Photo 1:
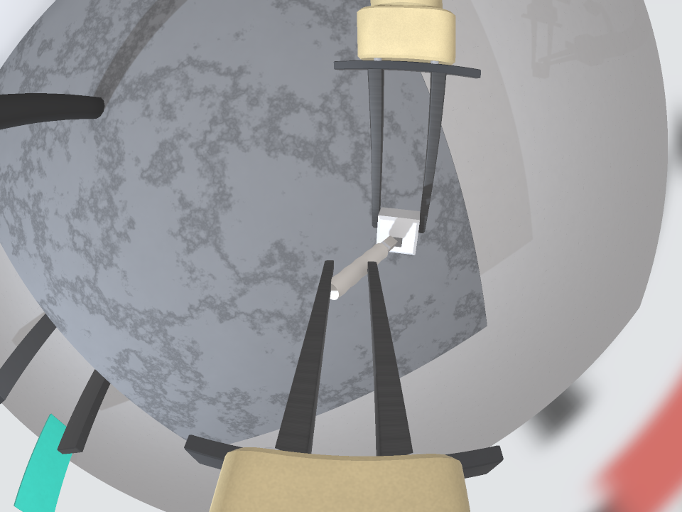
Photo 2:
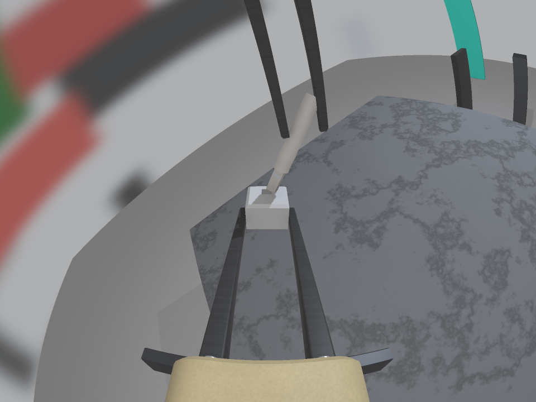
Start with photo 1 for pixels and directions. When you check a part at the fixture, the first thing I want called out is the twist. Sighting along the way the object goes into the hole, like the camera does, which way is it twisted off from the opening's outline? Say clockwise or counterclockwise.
clockwise
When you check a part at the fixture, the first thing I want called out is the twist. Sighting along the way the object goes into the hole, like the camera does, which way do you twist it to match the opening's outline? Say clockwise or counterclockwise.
counterclockwise
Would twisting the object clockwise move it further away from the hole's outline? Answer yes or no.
Yes
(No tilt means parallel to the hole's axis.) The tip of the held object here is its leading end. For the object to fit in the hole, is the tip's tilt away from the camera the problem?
No
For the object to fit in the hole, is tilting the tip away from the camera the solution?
Yes
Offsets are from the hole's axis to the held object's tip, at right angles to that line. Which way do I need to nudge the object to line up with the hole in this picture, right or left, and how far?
Right, 4 mm
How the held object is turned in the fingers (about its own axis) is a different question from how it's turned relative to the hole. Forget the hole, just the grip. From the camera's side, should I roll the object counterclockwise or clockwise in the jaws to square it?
counterclockwise
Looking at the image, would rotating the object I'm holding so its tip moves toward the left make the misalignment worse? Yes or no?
No
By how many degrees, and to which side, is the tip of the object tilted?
21° to the right
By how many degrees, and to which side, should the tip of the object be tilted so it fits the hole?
21° to the left
